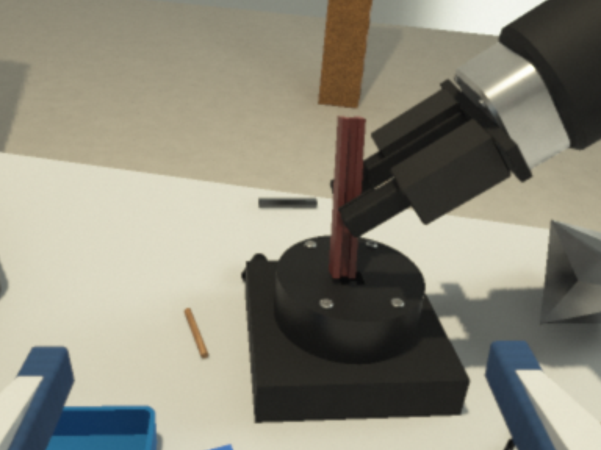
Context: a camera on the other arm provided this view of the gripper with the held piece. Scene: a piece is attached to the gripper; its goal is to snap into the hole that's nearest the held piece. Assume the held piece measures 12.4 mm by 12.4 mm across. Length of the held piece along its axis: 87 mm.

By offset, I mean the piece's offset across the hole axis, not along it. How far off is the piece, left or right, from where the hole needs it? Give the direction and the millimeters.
5 mm left
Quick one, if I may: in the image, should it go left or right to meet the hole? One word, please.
right
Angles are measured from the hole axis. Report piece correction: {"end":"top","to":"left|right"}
{"end":"top","to":"right"}
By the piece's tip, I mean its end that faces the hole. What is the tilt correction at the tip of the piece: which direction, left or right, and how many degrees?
Left, 4.1°
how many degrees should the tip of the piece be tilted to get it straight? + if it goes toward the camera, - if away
-14.1°
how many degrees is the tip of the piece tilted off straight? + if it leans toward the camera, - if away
+14.1°
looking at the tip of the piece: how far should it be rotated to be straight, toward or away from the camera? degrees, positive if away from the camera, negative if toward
+14.1°
